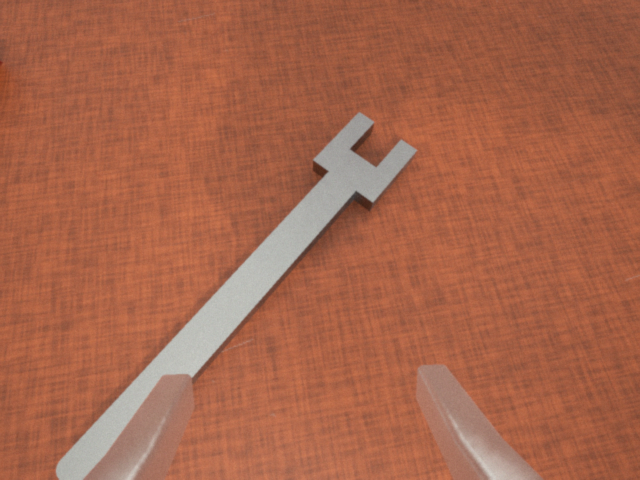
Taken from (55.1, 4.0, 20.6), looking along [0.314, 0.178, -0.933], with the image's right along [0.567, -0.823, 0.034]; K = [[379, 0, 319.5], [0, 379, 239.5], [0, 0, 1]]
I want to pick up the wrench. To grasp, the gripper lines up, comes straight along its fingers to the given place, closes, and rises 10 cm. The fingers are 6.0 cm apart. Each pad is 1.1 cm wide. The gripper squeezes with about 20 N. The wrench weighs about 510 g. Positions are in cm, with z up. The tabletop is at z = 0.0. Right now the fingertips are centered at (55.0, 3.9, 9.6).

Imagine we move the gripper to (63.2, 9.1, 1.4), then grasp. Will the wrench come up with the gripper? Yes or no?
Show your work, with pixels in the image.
Open fingertips: (261, 204) and (367, 202)
Their height above the table: 1.4 cm
Way in: clear.
The fingers overlap it by 0.1 cm from their tips.
They meet a corner or a slope.
That's too steep for friction to hold.
Answer: No
